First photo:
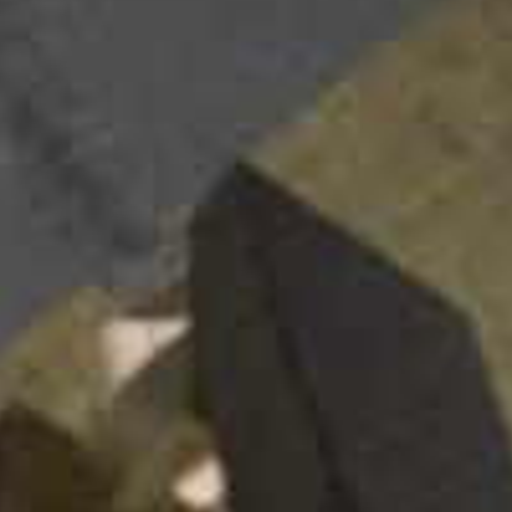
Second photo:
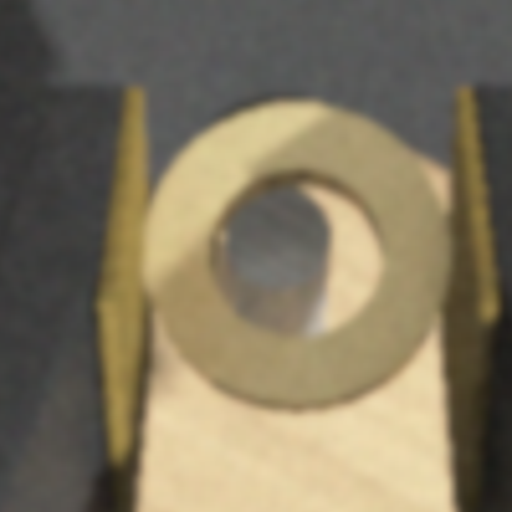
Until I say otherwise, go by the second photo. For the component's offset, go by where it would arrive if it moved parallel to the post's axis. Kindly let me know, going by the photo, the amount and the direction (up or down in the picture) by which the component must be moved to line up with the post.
Up, 4.1 mm
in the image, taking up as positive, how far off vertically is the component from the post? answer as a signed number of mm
-4.1 mm
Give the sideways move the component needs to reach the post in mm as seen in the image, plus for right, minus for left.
-1.4 mm
